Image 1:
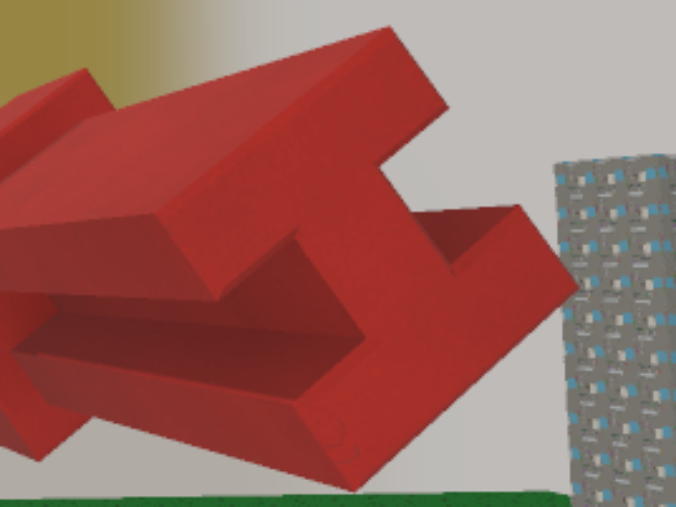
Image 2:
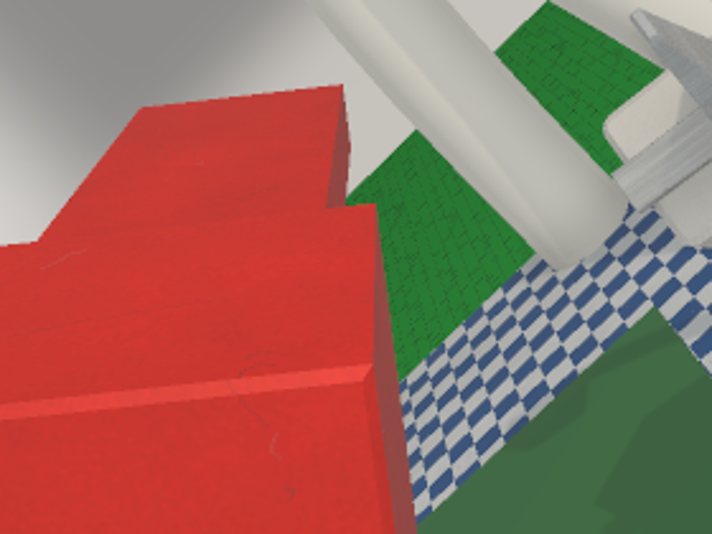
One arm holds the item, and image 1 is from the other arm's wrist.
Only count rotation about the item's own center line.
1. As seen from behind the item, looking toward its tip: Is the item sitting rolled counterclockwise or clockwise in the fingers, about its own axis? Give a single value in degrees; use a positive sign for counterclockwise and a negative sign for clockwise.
7
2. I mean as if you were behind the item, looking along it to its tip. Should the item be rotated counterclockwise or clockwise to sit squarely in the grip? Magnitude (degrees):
clockwise, 7°
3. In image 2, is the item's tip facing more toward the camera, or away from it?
away
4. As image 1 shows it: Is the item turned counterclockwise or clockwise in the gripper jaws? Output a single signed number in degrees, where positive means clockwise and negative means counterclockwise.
7
